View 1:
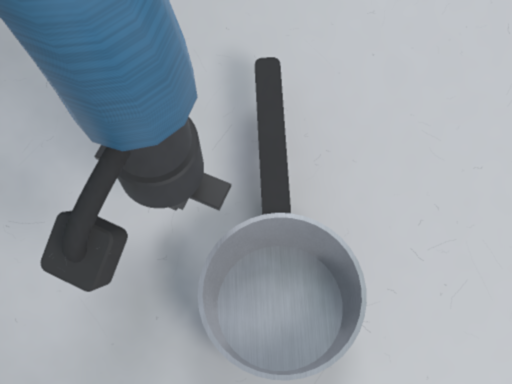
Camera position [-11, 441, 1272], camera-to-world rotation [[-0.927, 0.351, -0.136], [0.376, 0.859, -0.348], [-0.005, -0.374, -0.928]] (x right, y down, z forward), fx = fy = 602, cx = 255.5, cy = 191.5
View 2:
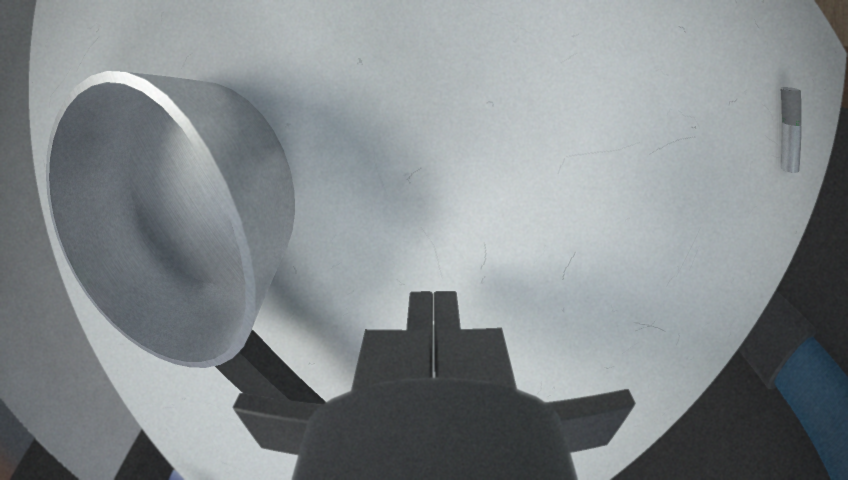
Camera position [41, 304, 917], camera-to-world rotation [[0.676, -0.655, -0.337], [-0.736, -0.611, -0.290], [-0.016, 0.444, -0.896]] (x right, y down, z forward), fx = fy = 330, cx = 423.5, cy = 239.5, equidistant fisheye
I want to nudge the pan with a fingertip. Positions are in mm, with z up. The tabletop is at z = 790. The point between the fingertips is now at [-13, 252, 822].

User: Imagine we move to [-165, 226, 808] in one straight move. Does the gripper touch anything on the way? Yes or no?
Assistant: Yes
